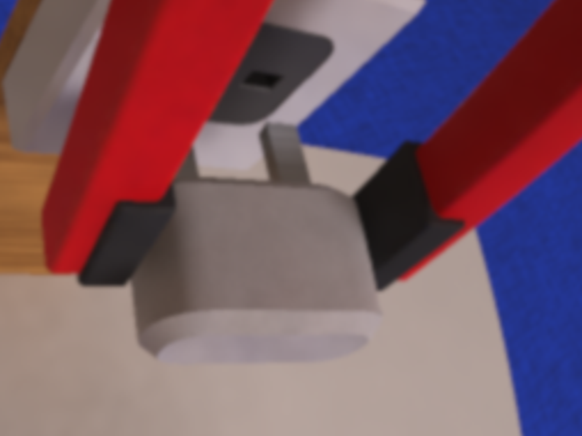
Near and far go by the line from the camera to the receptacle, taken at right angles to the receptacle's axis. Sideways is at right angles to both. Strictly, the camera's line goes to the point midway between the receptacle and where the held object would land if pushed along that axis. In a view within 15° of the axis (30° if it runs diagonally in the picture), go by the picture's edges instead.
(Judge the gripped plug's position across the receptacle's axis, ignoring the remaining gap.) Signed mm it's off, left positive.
1 mm
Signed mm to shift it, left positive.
-1 mm
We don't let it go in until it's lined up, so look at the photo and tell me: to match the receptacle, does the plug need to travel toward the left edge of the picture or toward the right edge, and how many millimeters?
Toward the right edge, 1 mm
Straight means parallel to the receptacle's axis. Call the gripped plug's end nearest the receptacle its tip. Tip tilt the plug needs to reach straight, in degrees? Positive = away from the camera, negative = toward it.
-4°
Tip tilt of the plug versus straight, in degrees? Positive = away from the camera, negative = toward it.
+4°
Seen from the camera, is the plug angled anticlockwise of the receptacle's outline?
Yes
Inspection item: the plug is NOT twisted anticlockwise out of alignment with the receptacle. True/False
False
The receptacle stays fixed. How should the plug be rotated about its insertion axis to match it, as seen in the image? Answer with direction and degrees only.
clockwise 9 degrees
